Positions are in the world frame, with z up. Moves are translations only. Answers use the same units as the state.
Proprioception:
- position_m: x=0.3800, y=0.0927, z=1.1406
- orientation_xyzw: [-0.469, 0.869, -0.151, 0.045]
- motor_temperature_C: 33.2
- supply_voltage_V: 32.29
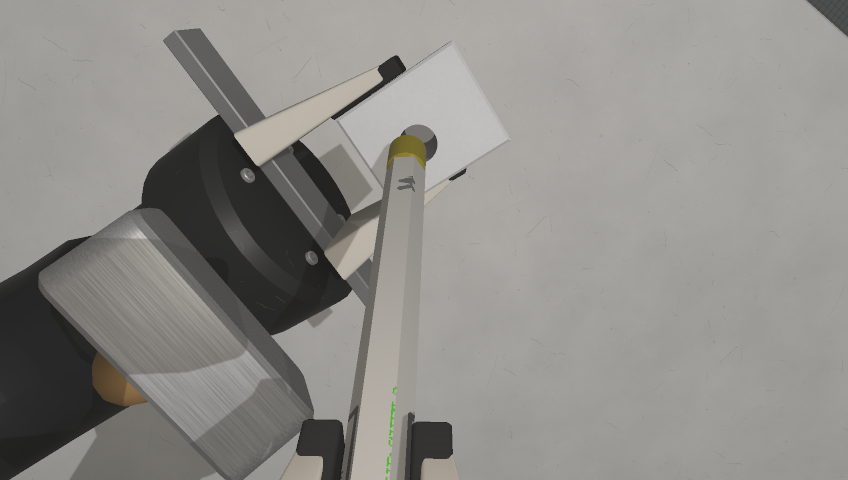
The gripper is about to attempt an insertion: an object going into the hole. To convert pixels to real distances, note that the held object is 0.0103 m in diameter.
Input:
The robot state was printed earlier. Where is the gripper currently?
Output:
x=0.3800, y=0.0927, z=1.1406
